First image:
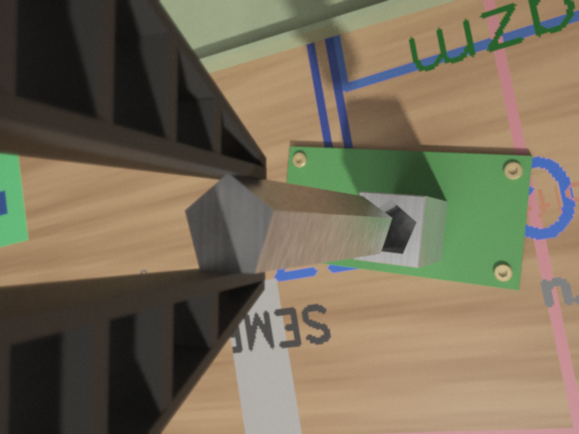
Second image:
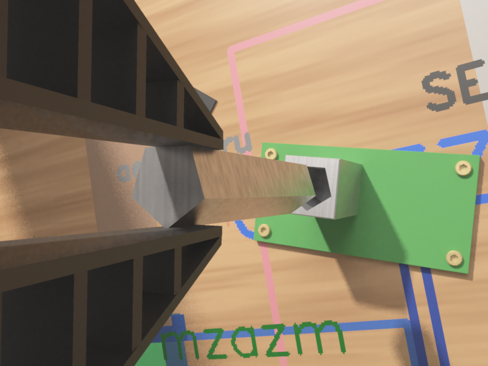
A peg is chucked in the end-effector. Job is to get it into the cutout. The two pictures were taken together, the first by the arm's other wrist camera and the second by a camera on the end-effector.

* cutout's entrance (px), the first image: (388, 228)
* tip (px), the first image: (362, 227)
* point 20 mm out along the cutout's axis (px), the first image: (368, 228)
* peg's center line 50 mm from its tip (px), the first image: (280, 227)
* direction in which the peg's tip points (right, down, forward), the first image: [0.43, 0.02, 0.90]
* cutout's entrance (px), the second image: (309, 186)
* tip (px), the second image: (291, 186)
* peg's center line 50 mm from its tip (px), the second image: (215, 184)
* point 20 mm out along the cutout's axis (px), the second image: (290, 185)
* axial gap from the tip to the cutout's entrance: 22 mm
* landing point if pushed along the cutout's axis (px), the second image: (311, 187)
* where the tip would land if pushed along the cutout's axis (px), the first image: (384, 227)
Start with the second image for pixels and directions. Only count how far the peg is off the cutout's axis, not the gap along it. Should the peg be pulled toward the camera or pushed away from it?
pushed
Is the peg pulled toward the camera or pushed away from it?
pulled
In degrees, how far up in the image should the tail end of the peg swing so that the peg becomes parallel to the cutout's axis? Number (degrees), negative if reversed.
0
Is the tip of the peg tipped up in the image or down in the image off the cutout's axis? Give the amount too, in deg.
0 deg
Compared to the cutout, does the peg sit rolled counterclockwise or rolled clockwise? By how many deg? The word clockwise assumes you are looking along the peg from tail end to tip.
counterclockwise, 5 deg
